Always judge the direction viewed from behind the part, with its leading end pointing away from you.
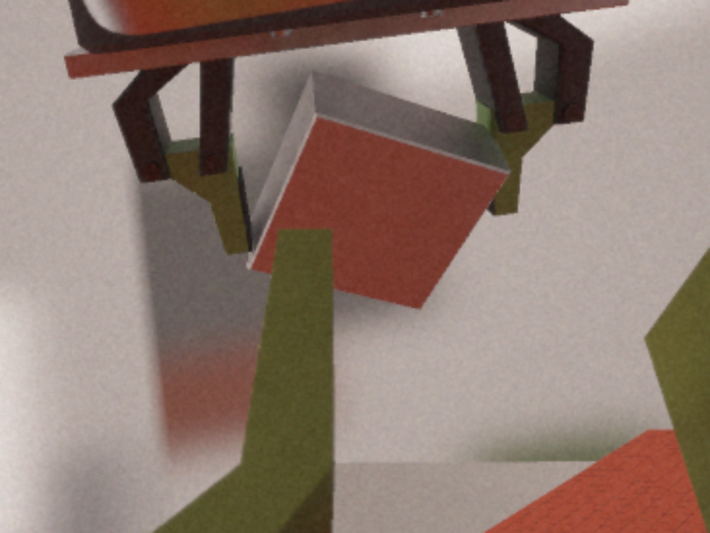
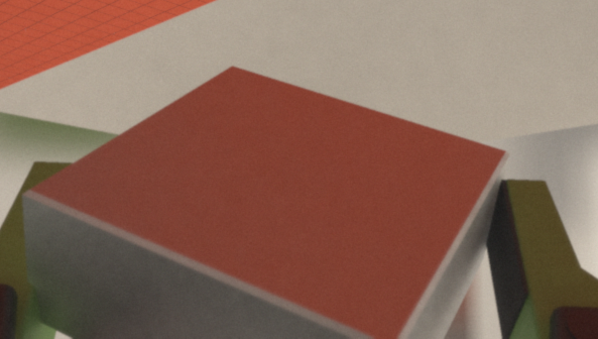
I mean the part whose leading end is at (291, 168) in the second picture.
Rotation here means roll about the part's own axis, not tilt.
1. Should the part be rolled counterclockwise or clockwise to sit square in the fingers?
clockwise
